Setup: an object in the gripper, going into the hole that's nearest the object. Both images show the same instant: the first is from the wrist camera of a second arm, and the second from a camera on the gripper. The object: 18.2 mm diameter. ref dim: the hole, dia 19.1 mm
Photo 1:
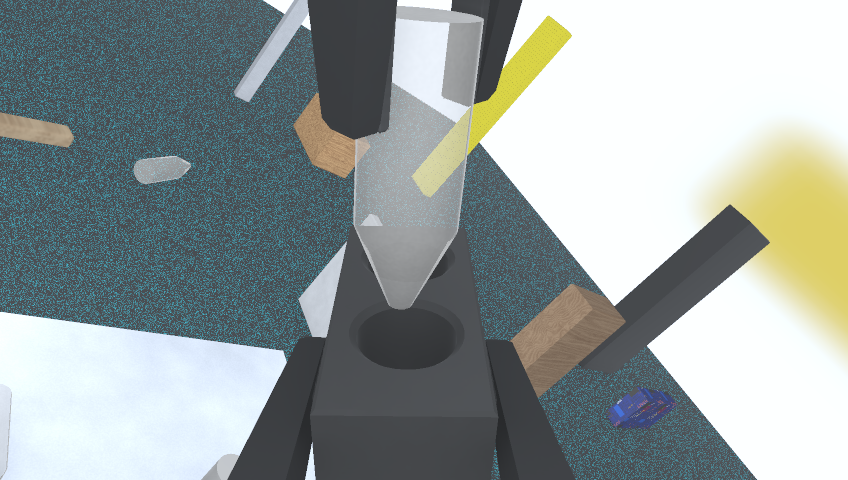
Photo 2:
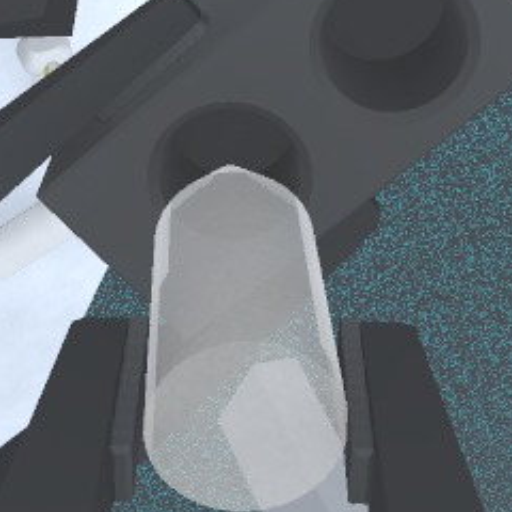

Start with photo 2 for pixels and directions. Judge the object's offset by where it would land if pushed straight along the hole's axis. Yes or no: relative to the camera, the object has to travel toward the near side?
No

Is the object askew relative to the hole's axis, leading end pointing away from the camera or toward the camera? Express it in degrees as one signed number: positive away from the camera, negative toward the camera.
-1.4
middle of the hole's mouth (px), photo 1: (407, 330)
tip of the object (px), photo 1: (399, 302)
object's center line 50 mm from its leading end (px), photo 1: (421, 17)
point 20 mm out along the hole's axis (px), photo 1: (408, 237)
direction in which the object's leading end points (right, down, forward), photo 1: [-0.08, 0.89, 0.46]
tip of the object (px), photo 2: (230, 181)
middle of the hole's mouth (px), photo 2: (229, 179)
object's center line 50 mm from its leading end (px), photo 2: (246, 425)
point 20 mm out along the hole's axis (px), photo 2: (226, 249)
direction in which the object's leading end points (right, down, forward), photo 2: [-0.07, -0.38, 0.92]
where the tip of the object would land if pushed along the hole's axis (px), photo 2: (231, 164)
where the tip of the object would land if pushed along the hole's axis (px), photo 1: (399, 325)

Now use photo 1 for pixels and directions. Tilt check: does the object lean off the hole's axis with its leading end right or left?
left

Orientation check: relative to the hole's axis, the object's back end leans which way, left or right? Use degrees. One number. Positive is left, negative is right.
-3.1
